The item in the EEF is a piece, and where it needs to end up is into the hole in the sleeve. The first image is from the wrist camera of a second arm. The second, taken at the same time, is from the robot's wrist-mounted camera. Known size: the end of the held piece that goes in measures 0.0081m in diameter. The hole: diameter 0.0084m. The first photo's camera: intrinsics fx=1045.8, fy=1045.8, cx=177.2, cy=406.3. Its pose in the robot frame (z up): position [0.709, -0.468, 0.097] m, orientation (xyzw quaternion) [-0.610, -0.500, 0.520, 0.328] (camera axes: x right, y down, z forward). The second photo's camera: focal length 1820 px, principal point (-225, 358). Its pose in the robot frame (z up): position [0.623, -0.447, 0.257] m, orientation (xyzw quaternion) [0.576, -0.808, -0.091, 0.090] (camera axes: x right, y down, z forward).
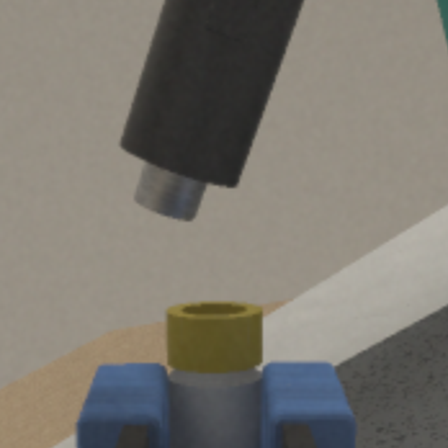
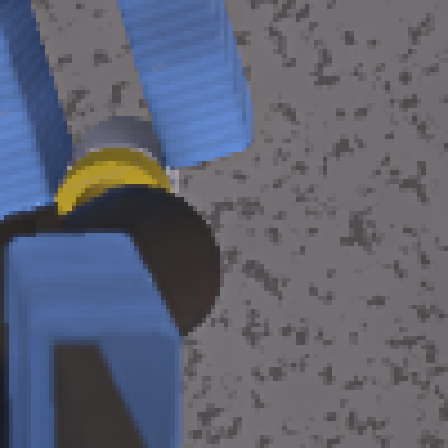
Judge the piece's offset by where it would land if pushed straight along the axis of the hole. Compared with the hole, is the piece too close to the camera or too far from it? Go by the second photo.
Too close
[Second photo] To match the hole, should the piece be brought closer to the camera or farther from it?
Farther
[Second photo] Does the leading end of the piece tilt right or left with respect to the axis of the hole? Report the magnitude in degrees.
Right, 21°
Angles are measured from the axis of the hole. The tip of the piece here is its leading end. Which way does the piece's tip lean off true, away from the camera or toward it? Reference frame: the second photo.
Toward
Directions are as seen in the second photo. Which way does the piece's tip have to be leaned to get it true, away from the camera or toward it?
Away
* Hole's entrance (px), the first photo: (214, 309)
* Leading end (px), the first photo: (163, 209)
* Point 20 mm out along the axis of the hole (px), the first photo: (212, 146)
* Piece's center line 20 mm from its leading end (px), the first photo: (218, 48)
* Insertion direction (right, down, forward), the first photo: [0.02, 0.96, 0.27]
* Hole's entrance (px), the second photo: (111, 220)
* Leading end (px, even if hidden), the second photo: (168, 247)
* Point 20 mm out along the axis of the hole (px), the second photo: (97, 277)
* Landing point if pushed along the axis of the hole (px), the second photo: (172, 213)
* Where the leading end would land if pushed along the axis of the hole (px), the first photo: (166, 308)
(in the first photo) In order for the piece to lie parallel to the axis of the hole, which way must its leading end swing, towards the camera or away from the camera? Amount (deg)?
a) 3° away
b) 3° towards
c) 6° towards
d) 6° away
c
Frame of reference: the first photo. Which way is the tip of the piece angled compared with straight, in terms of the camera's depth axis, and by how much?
Away from the camera, 6°
